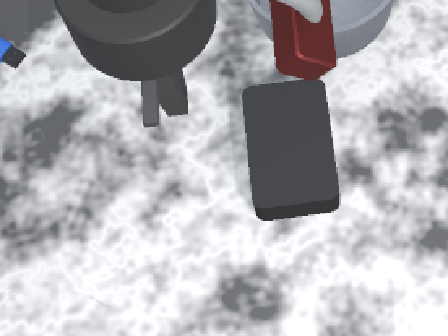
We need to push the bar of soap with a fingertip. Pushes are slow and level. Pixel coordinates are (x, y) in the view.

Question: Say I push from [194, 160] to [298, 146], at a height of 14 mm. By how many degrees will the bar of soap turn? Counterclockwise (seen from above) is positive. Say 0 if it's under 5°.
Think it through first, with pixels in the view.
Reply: In the view, it goes mostly right.
The center of mass is at [290, 148].
The push's line passes through the center of mass.
Pushing right, through the center of mass, slides it with almost no turn.
Answer: 0
